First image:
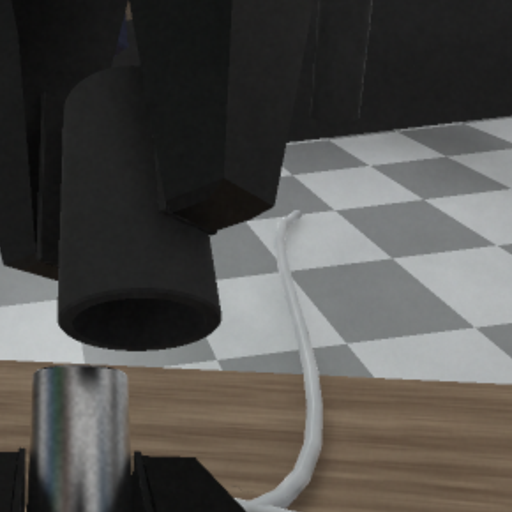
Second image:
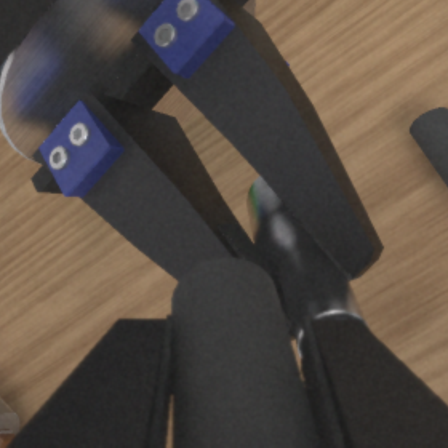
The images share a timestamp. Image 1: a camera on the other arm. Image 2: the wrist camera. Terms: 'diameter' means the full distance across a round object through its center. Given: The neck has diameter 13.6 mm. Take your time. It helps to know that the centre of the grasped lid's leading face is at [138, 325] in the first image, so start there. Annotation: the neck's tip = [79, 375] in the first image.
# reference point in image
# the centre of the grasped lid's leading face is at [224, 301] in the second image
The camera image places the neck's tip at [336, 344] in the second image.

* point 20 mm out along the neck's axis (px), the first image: [79, 247]
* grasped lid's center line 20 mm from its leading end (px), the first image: [129, 179]
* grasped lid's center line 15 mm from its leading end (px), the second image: [236, 381]
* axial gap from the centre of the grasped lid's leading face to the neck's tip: 1.0 mm
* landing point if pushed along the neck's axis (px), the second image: [223, 297]
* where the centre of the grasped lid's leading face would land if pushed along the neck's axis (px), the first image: [138, 334]

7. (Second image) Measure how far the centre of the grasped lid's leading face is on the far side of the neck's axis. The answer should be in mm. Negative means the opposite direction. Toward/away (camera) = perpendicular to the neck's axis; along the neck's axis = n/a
-14.3

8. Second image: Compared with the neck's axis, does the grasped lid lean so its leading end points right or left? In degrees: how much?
left, 2 degrees

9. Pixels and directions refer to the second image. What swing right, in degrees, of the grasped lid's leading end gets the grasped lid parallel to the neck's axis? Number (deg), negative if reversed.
+2

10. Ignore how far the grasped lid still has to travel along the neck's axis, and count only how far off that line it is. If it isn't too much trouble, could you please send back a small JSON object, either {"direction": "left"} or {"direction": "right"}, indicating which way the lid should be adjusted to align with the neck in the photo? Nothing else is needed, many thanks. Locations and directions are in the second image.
{"direction": "right"}

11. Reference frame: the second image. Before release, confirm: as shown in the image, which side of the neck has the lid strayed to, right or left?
Left

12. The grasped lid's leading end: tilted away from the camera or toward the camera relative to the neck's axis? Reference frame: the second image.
toward

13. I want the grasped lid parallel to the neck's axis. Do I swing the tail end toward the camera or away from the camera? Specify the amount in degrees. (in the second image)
toward, 4 degrees

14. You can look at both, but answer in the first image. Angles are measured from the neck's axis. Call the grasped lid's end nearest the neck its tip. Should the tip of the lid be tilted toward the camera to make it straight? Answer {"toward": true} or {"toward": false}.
{"toward": false}

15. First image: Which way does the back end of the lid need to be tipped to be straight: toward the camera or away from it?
The back end needs to be tipped toward the camera.
